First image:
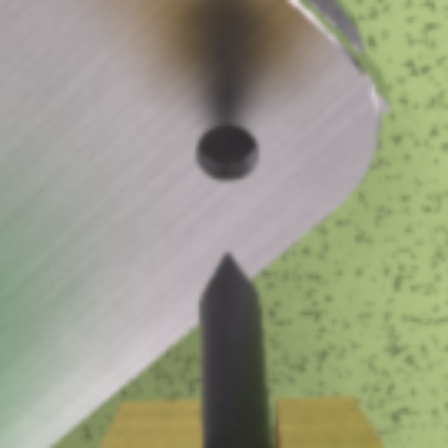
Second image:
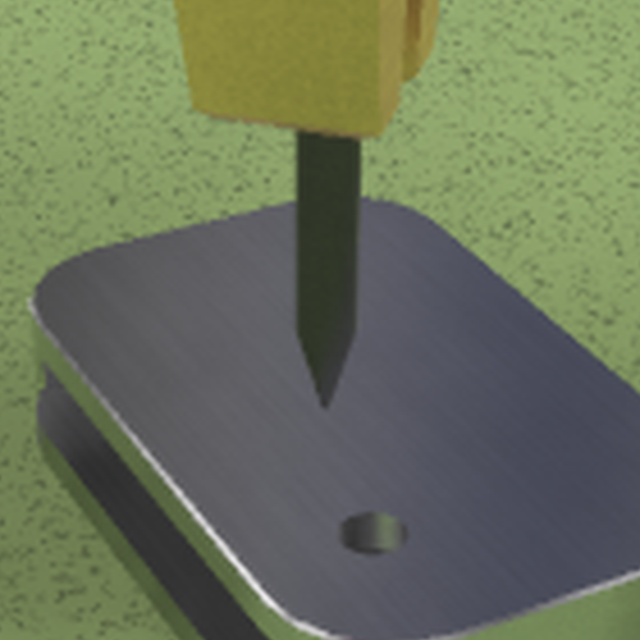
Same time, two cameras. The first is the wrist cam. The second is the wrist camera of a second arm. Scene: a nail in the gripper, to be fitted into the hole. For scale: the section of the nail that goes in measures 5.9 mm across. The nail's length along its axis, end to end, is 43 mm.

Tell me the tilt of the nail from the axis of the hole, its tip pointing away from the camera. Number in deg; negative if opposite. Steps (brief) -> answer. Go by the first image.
If it were straight, the nail would be seen about 31° from end-on
It's seen about 31° from end-on
Its rear end leans 31 - 31 = 0°
=> 0
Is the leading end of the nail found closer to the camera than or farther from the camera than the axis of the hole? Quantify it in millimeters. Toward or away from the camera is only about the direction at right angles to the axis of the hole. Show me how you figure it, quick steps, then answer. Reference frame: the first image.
The first image: tip at (227, 256), hole at (227, 153)
The second image: tip at (325, 406), hole at (372, 533)
Let g be the gap along the axis, d the offset away from the first image's camera, and s the offset to the right in the first image
s ≈ -0.2 mm
In the first image it looks 10.6 mm out along the axis: 0.45 g + 0.89 d = 10.6
In the second image it looks 11.9 mm out along the axis: 0.81 g + 0.14 d - 0.57 s = 11.9
Solving: g = 13.7 mm, d = 5.0 mm
=> Farther, 5.0 mm
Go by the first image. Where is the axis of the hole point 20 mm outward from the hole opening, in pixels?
(229, 246)
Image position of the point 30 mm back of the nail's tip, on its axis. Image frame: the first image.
(237, 437)
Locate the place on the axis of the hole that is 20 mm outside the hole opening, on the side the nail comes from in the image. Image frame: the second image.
(376, 358)
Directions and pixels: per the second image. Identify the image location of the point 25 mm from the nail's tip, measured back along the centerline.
(327, 172)
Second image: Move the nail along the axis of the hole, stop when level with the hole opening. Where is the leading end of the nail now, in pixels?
(323, 524)
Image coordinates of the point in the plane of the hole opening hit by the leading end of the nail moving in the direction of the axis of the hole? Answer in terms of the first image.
(226, 193)
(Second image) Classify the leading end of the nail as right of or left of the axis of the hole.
Left
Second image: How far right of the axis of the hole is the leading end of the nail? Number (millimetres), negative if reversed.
-4.7
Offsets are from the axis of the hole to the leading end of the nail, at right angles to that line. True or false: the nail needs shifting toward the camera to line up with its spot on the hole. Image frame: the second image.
True
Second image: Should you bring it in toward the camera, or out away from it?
In toward the camera
